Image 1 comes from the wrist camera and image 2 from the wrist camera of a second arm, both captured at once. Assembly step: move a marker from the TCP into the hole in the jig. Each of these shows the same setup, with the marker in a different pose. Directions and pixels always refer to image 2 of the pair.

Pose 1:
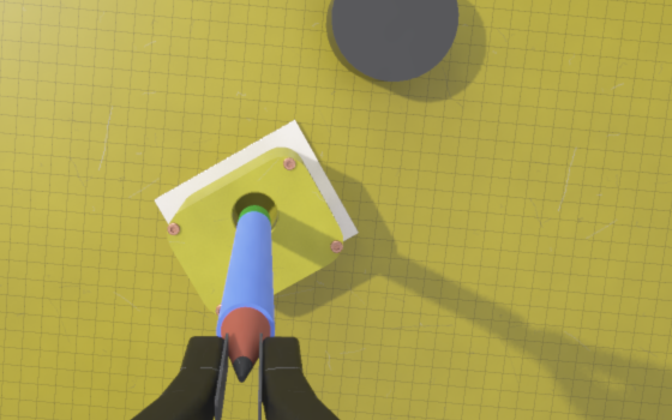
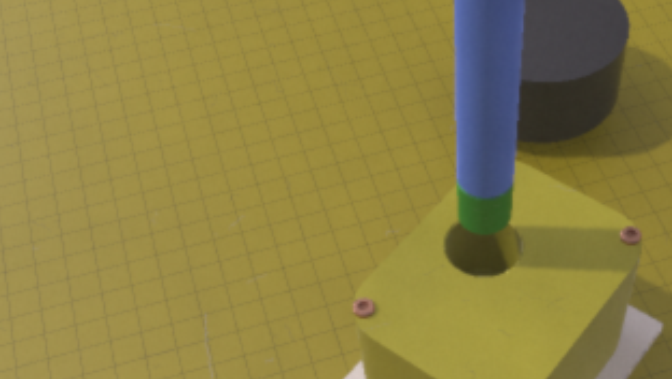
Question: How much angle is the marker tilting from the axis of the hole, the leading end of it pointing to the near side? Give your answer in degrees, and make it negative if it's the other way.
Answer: 0
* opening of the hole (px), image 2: [483, 244]
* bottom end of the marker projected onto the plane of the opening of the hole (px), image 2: [483, 244]

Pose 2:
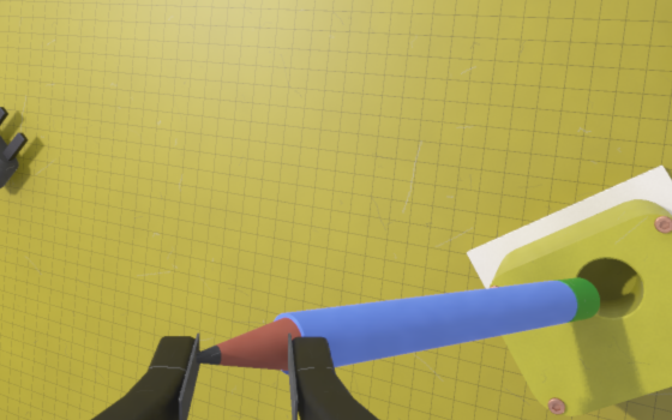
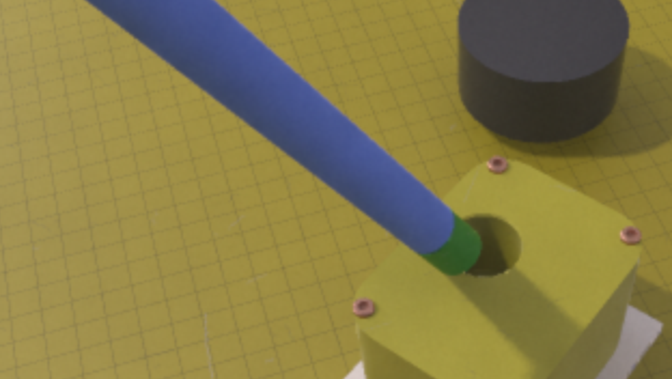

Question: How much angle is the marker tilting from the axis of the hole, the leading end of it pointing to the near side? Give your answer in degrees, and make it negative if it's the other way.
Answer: -10
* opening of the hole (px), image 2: [483, 244]
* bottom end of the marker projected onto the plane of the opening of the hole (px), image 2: [459, 264]

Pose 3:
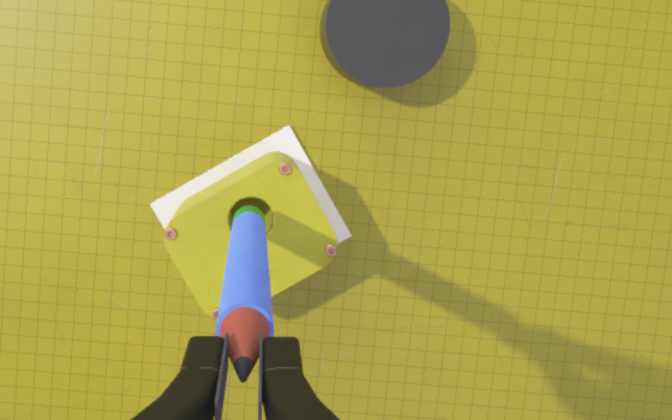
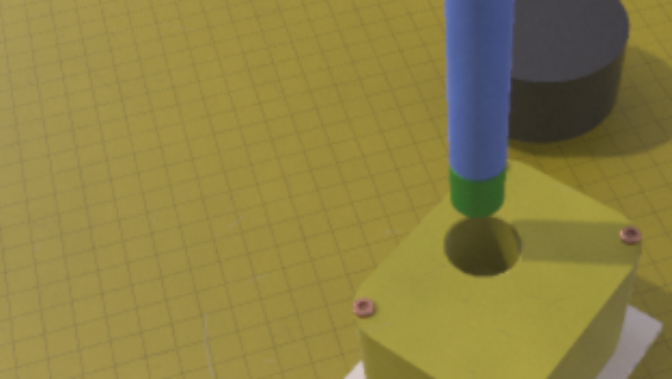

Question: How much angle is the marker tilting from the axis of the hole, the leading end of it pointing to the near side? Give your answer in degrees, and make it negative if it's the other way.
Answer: 0
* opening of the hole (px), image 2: [483, 244]
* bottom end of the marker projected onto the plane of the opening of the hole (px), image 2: [476, 238]

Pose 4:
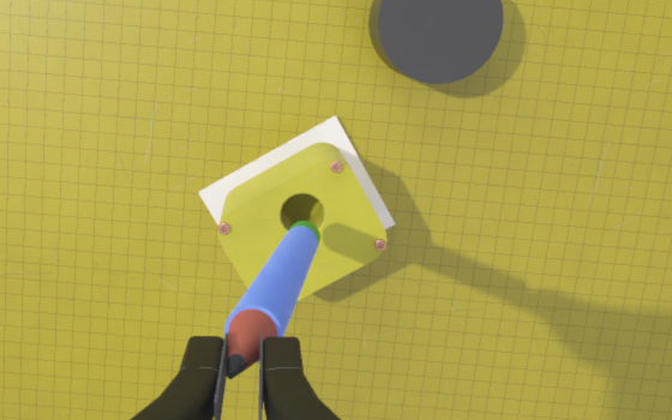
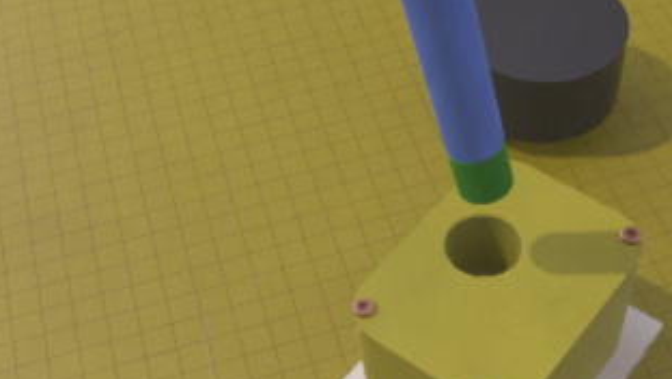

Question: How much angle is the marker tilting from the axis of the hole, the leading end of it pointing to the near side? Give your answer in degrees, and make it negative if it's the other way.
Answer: 3
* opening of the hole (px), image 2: [483, 244]
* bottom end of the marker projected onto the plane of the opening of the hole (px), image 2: [484, 250]
